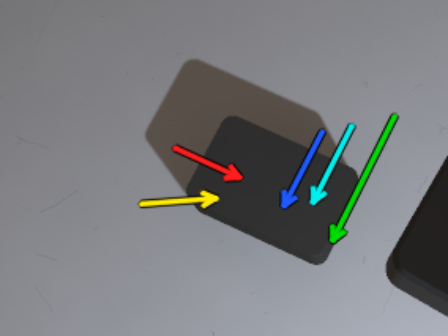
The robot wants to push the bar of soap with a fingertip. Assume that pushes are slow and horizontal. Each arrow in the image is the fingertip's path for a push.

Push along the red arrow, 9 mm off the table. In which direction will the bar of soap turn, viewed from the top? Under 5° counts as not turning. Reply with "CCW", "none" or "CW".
none
